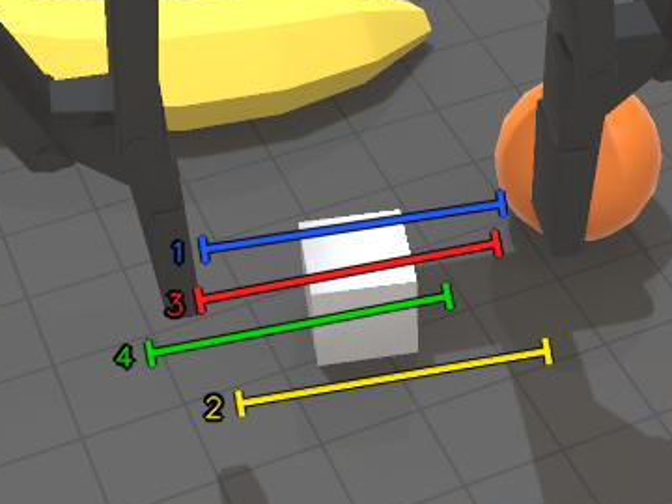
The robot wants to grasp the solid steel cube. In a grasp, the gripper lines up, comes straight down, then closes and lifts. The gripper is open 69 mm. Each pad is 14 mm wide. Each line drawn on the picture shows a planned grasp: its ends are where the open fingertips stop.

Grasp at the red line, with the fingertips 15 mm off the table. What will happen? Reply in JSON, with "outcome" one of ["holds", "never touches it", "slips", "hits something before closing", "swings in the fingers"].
{"outcome": "holds"}
